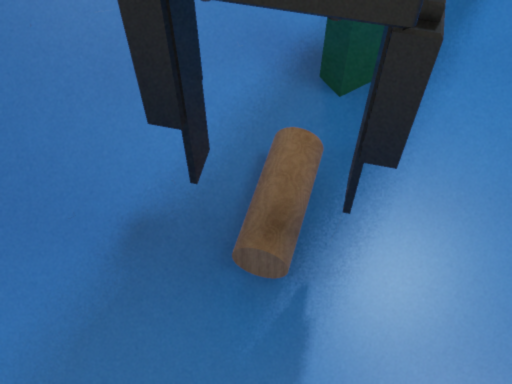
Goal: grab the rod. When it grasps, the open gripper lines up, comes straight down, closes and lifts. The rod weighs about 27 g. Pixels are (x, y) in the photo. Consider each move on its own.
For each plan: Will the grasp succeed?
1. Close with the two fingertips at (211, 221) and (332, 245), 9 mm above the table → Yes.
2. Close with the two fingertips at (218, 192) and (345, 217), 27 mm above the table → No.
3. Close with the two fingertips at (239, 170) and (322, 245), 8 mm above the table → Yes.
